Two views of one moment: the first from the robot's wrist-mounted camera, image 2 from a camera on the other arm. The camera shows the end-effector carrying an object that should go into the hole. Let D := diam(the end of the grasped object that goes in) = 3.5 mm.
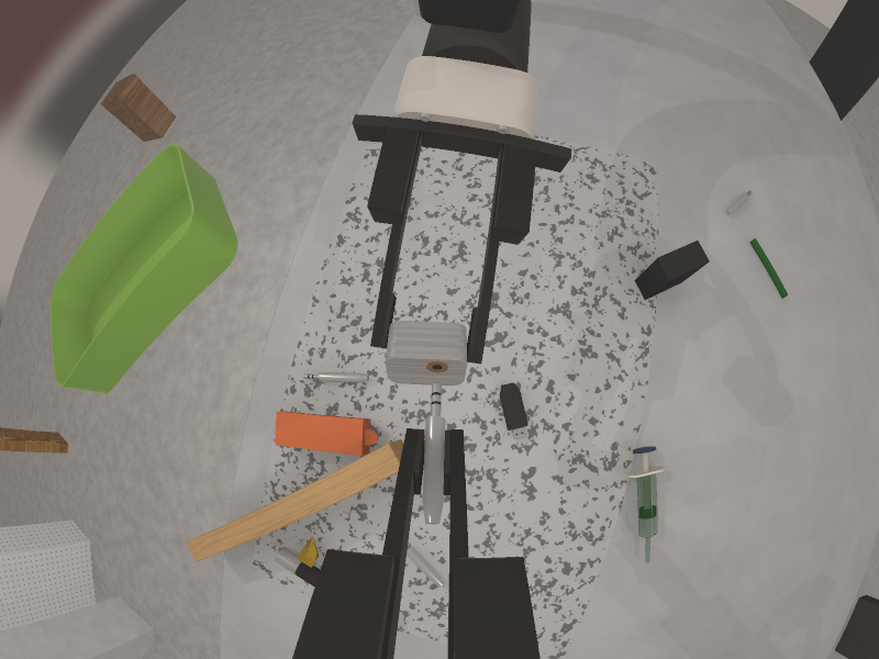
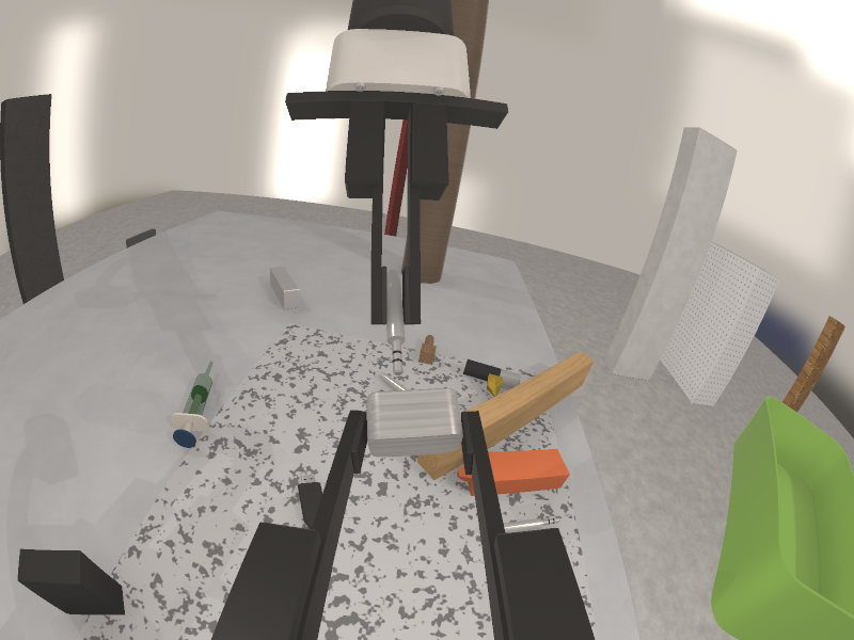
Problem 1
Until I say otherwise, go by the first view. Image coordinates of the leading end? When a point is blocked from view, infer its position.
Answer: (436, 383)
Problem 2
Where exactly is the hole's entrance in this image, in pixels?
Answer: (437, 367)
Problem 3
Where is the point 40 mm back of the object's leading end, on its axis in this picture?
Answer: (433, 493)
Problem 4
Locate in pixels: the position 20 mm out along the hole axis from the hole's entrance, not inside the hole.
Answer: (435, 415)
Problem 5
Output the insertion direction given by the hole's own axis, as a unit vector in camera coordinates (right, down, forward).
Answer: [0.02, -0.81, 0.59]
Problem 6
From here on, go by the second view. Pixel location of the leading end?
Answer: (398, 373)
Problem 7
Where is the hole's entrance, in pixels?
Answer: (399, 397)
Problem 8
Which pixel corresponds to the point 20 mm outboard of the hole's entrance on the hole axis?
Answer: (396, 349)
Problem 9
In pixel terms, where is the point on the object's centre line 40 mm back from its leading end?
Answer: (393, 289)
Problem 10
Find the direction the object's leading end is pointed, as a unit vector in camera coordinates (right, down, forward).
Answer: [0.10, 0.79, -0.60]
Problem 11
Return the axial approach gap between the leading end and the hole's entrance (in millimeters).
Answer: 8.3 mm
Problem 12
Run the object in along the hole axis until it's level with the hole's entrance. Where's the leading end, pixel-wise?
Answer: (399, 395)
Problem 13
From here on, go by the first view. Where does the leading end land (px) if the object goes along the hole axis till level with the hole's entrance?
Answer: (437, 364)
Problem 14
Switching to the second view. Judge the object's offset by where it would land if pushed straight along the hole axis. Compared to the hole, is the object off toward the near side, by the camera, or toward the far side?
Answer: Toward the near side, 2.3 mm.
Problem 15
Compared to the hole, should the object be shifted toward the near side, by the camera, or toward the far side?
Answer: Toward the far side, 2.3 mm.
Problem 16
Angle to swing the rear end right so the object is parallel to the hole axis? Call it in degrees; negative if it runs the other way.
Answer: 0
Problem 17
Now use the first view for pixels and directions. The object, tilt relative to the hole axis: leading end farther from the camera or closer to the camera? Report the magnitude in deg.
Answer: 0°
